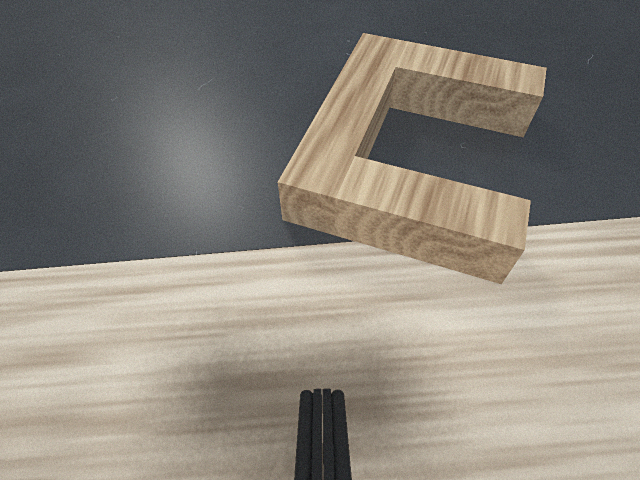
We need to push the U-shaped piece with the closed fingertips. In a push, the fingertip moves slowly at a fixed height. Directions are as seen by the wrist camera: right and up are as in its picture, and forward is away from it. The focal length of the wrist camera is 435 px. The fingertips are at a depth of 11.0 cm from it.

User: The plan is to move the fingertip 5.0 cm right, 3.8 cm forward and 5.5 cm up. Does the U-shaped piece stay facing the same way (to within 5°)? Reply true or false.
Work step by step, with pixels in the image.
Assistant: The push goes from (322, 423) to (468, 215).
In the image, it goes mostly up.
The center of mass is at (402, 135). Projected to the push's height, it's at (403, 128).
The push's line passes right of the center of mass.
Pushing up, right of the center of mass, turns it counterclockwise.
Answer: false
